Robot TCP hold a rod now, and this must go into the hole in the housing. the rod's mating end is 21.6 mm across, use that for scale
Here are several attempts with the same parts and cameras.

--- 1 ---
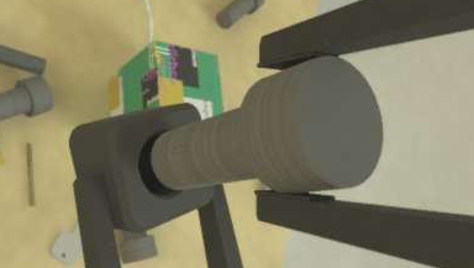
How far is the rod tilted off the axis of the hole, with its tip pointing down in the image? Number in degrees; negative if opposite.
7

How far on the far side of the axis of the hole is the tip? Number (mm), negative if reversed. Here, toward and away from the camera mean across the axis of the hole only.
1.8

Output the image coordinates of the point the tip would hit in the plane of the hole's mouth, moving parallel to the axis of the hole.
[169, 160]

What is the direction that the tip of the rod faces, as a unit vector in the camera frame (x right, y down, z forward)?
[-0.50, 0.13, 0.86]

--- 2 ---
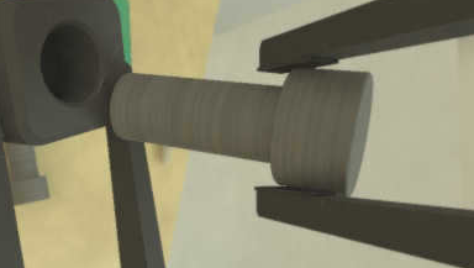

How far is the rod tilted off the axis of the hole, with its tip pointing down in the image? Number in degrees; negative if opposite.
-5

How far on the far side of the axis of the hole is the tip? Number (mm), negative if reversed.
20.9

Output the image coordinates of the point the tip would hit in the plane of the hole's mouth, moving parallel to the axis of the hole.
[123, 105]

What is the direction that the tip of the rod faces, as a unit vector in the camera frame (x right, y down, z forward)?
[-0.86, -0.16, 0.48]

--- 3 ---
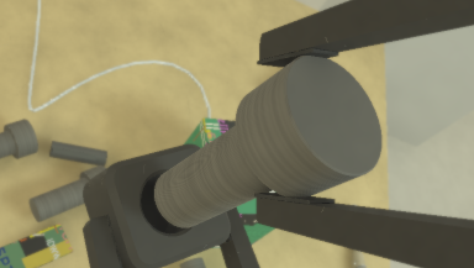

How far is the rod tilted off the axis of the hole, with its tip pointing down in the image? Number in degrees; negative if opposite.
5

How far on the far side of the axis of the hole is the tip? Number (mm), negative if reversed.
-0.2

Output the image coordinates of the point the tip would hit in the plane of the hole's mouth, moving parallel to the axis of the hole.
[169, 202]

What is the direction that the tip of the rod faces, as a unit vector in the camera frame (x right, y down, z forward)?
[-0.47, 0.35, 0.81]

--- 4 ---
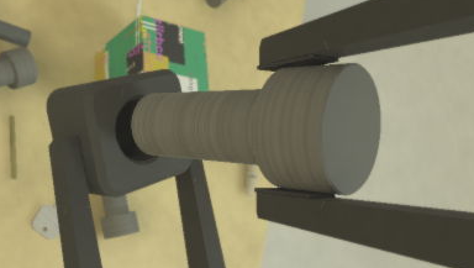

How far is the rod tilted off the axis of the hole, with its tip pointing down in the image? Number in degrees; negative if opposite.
-3

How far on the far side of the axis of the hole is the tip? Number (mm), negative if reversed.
-0.9

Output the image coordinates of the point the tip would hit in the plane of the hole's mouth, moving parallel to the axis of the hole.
[141, 125]

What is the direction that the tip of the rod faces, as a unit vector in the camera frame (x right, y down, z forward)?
[-0.67, -0.07, 0.74]
